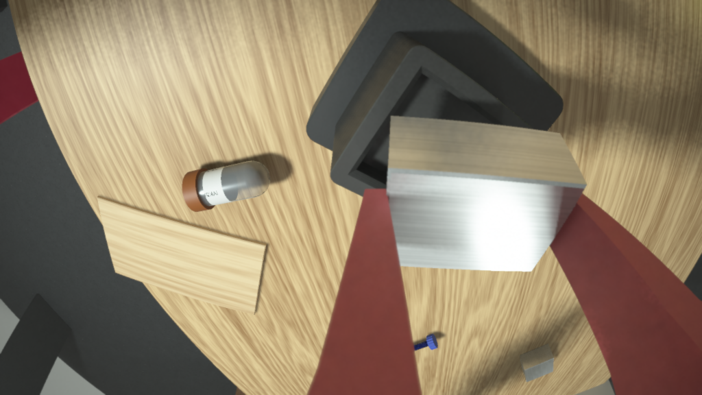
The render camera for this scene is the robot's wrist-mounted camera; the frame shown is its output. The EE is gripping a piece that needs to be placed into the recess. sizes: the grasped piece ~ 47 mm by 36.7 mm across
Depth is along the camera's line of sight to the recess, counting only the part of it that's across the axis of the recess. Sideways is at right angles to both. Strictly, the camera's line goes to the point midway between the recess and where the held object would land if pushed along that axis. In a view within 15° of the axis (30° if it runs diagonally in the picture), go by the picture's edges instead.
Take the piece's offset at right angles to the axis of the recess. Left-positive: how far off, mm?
-3.4 mm
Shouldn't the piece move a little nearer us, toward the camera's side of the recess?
No
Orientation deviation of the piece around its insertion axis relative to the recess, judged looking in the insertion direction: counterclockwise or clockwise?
counterclockwise
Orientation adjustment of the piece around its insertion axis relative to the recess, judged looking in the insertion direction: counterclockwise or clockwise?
clockwise
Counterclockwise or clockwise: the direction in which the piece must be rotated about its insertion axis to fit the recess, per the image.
clockwise
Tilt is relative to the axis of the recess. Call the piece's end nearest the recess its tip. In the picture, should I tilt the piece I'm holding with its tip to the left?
Yes
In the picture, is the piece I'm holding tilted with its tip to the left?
No
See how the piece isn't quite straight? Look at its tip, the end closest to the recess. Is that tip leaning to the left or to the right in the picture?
Right
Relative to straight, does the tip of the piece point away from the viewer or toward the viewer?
toward
